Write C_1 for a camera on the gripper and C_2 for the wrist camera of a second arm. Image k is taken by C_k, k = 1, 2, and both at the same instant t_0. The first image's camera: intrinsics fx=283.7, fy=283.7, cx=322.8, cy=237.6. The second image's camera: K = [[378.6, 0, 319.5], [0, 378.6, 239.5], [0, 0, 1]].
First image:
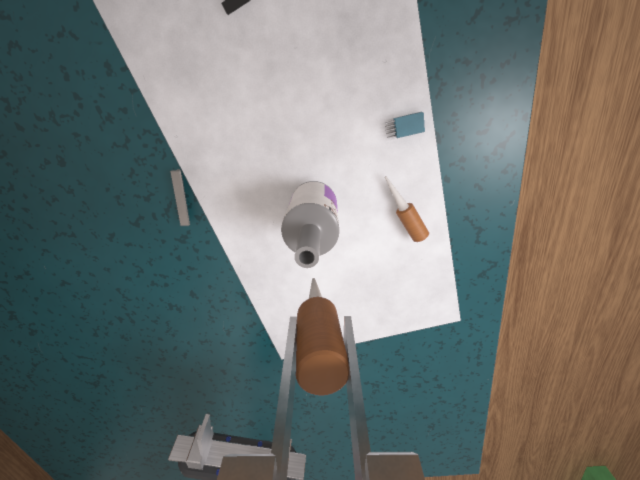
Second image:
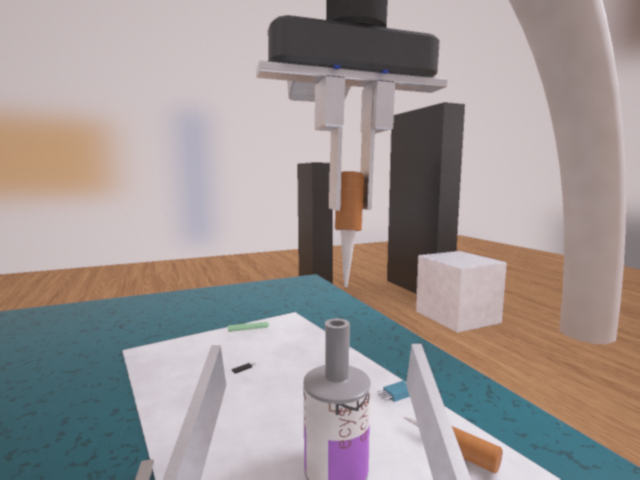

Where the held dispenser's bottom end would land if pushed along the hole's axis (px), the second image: (345, 322)
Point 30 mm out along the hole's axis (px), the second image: (337, 284)

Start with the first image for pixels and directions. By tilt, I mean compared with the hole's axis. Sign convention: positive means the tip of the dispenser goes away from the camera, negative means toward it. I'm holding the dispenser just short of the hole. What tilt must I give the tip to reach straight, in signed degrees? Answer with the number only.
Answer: -9.9

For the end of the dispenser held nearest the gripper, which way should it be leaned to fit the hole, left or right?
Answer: left
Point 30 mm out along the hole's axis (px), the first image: (303, 280)
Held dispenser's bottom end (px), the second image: (345, 286)
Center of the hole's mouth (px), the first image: (306, 257)
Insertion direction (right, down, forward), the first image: [0.02, -0.43, 0.90]
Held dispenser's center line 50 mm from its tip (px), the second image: (348, 219)
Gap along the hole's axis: 27.7 mm
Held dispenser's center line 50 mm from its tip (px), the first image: (318, 323)
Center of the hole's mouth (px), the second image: (337, 323)
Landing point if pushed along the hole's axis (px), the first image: (315, 258)
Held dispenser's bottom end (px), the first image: (313, 279)

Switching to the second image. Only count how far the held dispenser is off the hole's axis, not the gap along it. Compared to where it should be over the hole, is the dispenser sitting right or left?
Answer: right

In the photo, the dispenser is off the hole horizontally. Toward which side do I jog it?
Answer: The left side
